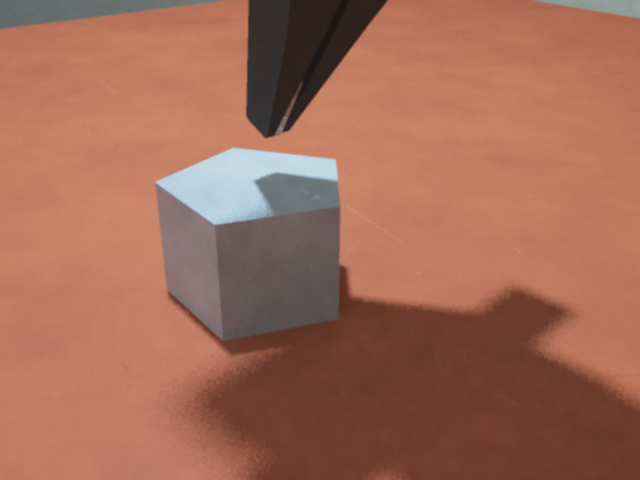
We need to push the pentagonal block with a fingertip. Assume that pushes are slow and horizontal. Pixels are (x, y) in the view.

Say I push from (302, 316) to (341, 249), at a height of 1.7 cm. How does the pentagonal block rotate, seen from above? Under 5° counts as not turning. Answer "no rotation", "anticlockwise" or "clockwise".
anticlockwise
